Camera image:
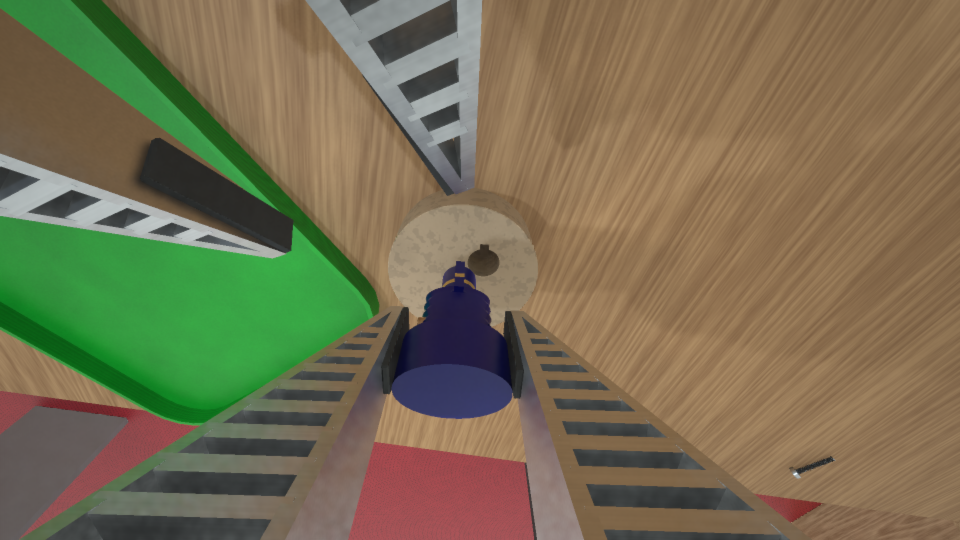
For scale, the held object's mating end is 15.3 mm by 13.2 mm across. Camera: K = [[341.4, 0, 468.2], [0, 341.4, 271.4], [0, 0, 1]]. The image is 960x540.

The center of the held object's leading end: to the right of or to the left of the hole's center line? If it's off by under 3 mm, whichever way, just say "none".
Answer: left
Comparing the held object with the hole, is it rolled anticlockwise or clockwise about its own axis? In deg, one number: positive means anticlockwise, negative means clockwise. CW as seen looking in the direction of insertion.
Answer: -1.8
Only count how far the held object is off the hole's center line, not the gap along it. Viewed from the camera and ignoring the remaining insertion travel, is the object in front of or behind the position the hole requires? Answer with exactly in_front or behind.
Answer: behind
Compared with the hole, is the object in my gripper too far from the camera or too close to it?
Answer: It's too far from the camera.
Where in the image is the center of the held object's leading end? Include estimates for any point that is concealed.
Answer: [459, 279]
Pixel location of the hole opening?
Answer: [483, 263]
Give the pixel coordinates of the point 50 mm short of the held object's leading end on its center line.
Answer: [453, 379]
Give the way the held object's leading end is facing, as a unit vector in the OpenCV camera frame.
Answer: [0.01, -0.54, 0.84]
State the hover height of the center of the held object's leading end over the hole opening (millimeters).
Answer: 9.4 mm
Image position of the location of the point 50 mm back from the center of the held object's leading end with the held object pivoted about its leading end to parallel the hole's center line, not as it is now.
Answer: [453, 379]
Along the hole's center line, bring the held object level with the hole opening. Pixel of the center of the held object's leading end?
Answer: [460, 266]
